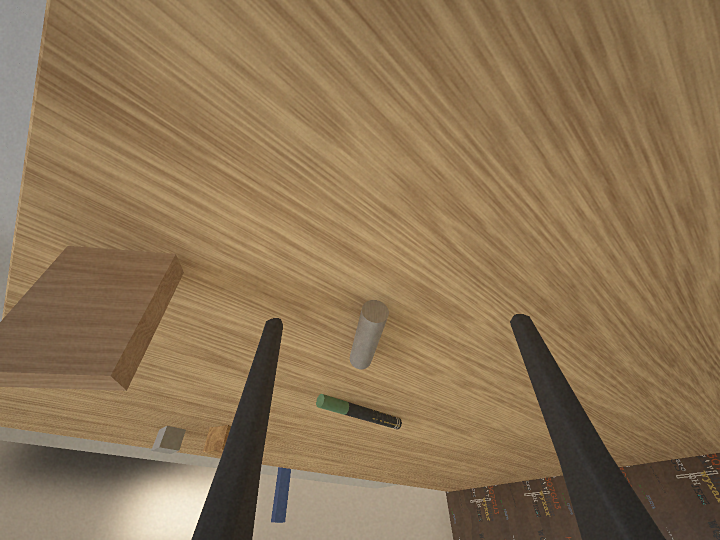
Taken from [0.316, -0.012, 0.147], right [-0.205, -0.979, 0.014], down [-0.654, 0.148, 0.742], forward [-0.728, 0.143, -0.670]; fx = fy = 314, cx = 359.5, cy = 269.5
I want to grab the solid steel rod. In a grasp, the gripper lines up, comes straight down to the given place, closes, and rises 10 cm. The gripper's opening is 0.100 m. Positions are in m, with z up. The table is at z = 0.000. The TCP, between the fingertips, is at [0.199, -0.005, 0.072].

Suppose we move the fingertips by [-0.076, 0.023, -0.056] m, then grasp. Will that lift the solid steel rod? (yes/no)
no

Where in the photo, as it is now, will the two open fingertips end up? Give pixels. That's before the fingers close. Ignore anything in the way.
[304, 316] and [438, 313]

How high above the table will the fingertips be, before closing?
0.016 m
